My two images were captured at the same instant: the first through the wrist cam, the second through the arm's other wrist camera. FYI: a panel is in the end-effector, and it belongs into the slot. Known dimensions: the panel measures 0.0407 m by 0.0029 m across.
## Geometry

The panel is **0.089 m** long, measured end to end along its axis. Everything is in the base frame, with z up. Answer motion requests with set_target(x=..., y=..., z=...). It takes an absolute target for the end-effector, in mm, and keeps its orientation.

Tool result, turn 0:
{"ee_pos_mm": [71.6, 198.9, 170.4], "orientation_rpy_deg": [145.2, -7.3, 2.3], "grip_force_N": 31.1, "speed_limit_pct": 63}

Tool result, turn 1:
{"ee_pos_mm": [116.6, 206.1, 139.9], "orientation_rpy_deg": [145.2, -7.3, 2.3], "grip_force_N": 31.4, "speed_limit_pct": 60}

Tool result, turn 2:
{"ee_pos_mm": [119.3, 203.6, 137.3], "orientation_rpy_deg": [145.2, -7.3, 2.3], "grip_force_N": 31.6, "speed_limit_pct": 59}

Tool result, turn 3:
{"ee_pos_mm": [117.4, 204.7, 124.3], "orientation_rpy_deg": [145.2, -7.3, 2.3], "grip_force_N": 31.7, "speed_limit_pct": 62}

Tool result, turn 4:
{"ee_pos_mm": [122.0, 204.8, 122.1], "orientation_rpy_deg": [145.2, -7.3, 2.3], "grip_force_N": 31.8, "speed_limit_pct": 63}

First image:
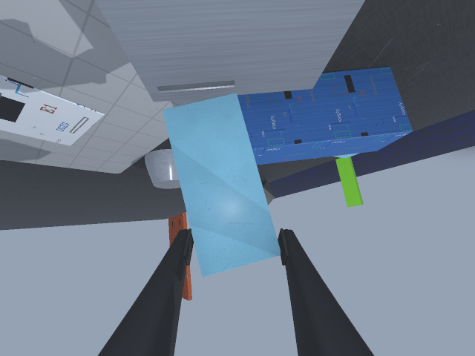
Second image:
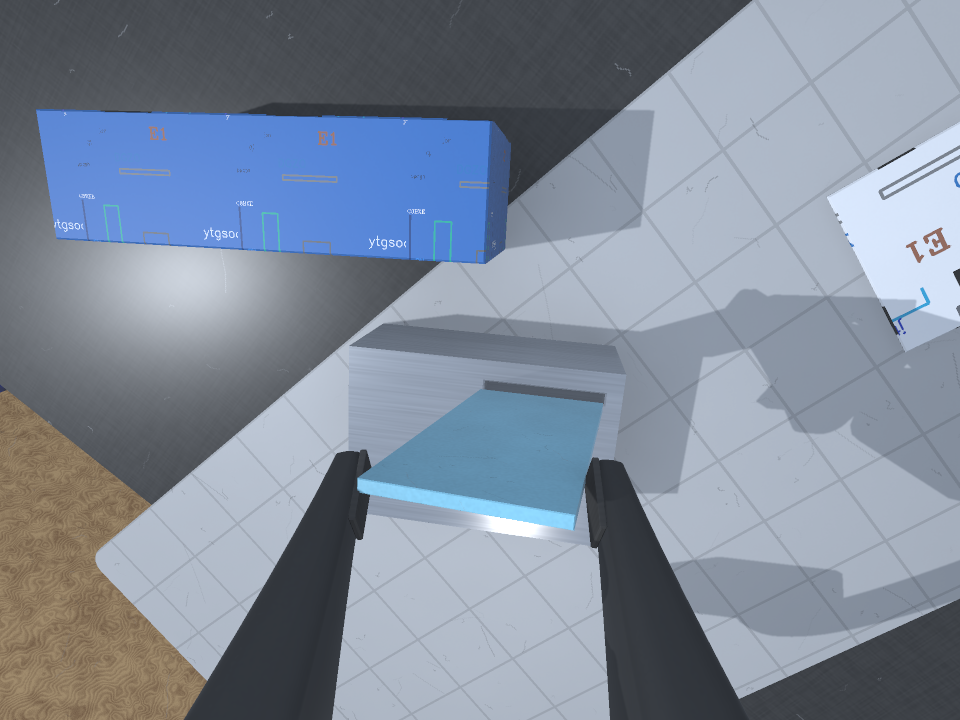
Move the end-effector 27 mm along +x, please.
set_target(x=149.0, y=204.8, z=122.1)
